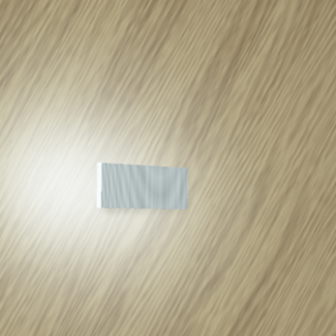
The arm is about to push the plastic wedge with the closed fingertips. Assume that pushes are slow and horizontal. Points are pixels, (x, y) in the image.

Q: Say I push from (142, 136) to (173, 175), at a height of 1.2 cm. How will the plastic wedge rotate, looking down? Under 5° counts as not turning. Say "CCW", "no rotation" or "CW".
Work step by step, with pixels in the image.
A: In the image, it goes mostly down.
The center of mass is at (131, 187).
The push's line passes right of the center of mass.
Pushing down, right of the center of mass, turns it clockwise.
Answer: CW
